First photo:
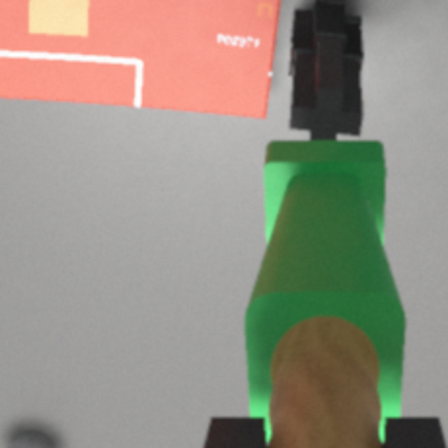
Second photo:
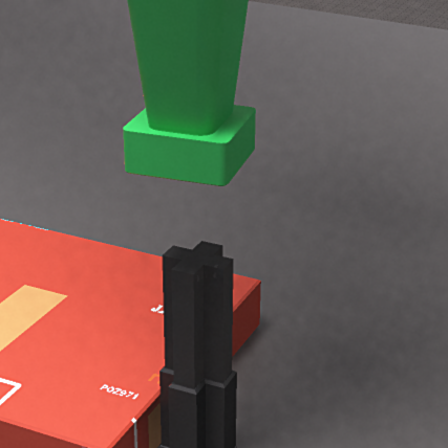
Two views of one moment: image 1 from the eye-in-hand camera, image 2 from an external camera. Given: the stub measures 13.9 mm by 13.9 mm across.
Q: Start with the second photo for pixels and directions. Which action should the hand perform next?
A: Turn the grasped part 7.1° clockwise, as seen from its tail end. Shift the grasped part 1 mm right and 2 mm farther from the camera. Then push it straight on.
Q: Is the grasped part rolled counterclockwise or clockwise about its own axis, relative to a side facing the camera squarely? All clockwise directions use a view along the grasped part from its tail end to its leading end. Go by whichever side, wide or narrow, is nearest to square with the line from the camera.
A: clockwise
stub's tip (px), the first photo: (326, 121)
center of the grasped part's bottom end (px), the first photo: (325, 189)
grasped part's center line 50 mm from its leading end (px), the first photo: (325, 367)
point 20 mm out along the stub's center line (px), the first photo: (326, 169)
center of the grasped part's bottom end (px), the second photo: (191, 160)
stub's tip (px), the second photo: (197, 257)
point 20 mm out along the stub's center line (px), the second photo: (197, 167)
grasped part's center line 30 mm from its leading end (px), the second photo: (190, 5)
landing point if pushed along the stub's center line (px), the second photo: (192, 262)
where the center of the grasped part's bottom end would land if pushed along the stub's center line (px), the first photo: (325, 133)
